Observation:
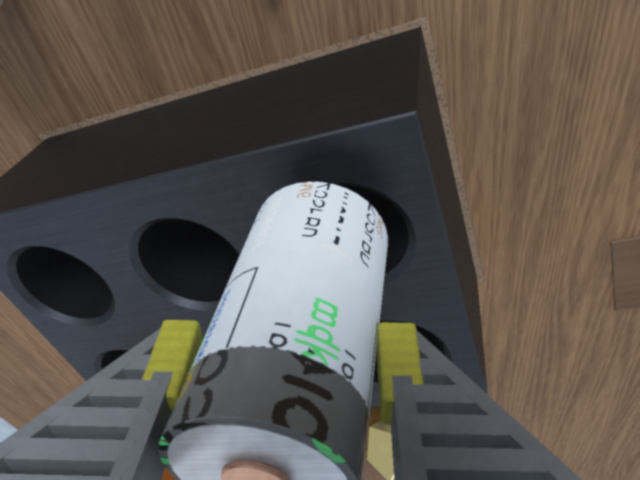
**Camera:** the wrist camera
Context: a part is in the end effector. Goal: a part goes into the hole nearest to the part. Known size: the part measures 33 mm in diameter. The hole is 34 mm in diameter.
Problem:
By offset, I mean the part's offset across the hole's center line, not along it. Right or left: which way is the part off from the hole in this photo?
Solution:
It's off to the left.
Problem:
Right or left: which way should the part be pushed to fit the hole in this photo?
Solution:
It should be pushed to the right.
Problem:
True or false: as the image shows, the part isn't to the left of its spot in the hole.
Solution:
False
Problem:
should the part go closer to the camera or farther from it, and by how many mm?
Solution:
farther from the camera, 8.6 mm
